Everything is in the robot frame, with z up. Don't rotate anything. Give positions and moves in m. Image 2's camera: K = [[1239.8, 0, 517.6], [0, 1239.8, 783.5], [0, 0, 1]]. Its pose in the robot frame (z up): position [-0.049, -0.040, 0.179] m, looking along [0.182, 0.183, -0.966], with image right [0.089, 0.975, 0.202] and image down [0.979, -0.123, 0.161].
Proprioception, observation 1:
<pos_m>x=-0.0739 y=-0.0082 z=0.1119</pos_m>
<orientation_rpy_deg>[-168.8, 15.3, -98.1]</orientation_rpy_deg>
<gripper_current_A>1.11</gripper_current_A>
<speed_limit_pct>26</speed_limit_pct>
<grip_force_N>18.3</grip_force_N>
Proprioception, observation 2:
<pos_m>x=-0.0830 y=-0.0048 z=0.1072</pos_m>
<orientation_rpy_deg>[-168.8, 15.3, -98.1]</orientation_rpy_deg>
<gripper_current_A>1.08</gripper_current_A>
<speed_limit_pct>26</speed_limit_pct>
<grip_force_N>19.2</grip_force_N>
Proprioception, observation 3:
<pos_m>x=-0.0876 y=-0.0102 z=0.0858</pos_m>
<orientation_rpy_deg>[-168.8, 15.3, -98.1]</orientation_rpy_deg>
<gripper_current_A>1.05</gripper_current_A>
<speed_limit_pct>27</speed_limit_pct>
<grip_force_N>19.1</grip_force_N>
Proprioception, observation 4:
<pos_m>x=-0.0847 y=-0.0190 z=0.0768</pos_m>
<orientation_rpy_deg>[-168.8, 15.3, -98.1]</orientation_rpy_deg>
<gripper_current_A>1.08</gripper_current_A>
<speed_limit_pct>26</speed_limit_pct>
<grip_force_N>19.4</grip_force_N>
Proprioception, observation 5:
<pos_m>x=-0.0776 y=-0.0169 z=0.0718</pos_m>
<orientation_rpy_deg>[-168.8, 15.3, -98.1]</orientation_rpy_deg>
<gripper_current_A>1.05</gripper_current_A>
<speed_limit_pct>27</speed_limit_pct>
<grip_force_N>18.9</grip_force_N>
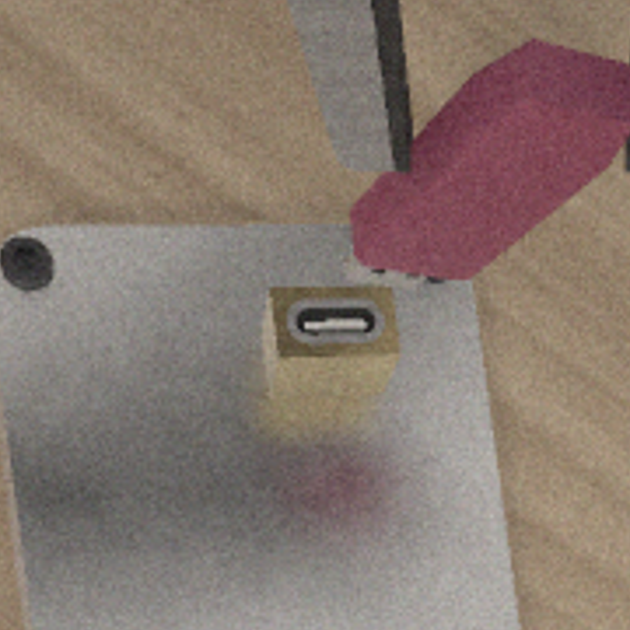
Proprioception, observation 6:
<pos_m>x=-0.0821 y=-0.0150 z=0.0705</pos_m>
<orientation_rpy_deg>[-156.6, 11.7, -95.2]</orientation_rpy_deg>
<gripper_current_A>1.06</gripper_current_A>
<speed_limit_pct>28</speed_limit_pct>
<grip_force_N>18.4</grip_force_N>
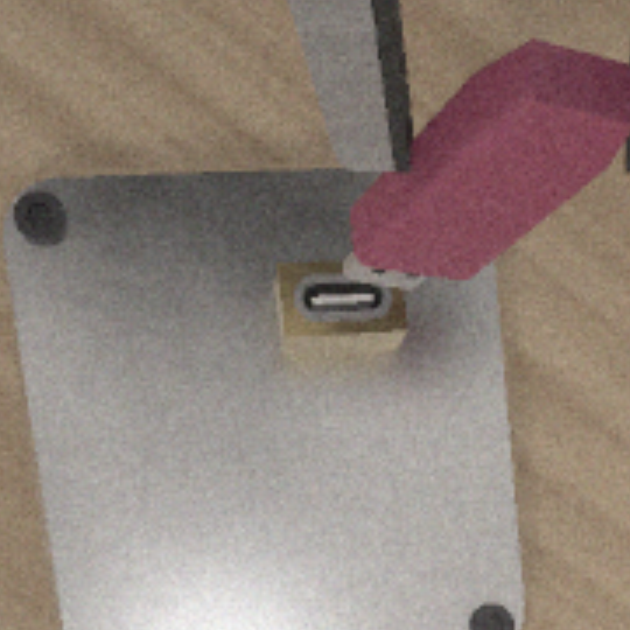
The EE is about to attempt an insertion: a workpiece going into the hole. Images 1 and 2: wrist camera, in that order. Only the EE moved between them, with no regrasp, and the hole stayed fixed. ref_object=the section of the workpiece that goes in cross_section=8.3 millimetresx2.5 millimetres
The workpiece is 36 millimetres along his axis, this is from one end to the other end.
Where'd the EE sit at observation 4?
x=-0.0847 y=-0.0190 z=0.0768
